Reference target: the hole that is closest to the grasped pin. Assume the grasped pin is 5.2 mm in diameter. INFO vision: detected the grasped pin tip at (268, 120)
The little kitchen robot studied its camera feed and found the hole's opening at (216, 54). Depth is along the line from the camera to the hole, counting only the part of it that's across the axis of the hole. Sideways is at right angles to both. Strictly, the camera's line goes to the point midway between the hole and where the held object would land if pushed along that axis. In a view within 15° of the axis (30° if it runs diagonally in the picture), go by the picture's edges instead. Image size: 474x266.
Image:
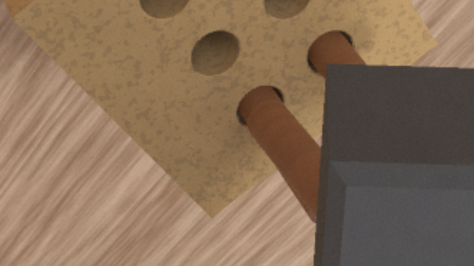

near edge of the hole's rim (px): (204, 37)
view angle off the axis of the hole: 38°
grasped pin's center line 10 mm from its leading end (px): (301, 161)
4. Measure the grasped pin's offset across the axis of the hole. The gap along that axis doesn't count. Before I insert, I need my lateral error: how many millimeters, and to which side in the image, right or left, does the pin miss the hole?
1 mm, right
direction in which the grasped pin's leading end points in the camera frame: [-0.36, -0.52, 0.77]
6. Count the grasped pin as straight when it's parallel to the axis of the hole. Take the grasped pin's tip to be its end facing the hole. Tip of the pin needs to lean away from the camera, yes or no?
No
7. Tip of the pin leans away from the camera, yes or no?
Yes
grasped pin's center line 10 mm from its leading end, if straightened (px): (301, 169)
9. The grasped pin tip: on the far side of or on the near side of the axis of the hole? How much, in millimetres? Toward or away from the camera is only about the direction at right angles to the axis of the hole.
far side, 3 mm
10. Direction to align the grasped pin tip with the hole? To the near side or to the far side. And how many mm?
near side, 3 mm
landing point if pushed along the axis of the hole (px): (232, 68)
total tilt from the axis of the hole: 7°
